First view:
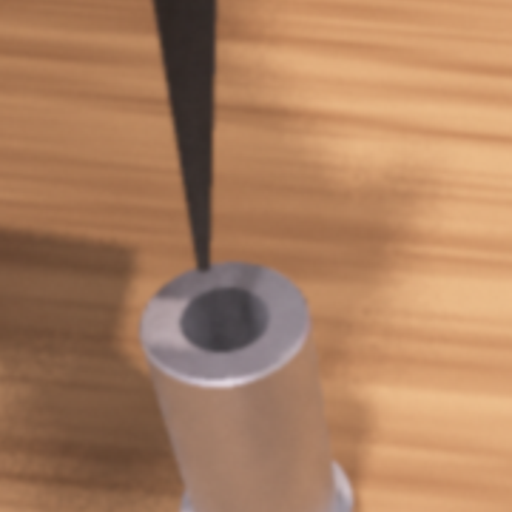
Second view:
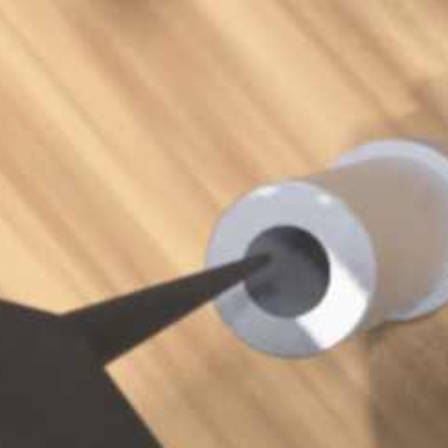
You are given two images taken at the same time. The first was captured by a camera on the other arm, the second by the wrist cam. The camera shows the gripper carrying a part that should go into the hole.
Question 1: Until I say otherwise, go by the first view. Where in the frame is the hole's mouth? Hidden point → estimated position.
(224, 319)
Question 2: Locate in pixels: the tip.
(203, 268)
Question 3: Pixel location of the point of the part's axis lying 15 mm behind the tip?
(194, 136)
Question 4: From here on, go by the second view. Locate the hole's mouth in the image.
(285, 272)
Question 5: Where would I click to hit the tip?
(266, 258)
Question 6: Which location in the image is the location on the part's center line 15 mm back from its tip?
(175, 299)
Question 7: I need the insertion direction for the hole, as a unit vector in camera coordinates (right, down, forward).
[0.55, -0.23, 0.80]
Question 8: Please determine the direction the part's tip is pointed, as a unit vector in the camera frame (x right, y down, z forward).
[0.71, -0.33, 0.62]
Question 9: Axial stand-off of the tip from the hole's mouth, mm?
12 mm
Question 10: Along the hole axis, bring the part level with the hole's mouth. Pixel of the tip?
(309, 243)
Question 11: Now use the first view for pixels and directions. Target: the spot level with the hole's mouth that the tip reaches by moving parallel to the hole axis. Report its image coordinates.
(221, 346)
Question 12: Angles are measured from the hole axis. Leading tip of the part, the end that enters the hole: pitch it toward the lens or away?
Away
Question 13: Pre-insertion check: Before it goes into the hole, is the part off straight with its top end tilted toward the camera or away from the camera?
Its top end is tilted 12° away from the camera.
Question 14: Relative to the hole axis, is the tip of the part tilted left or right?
left
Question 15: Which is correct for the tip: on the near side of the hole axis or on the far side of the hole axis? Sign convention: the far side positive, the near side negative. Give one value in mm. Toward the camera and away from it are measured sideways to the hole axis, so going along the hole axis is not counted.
-4
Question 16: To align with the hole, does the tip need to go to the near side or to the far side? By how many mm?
4 mm to the far side
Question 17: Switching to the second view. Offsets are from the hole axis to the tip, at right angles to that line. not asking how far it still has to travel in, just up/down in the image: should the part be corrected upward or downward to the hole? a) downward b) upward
a
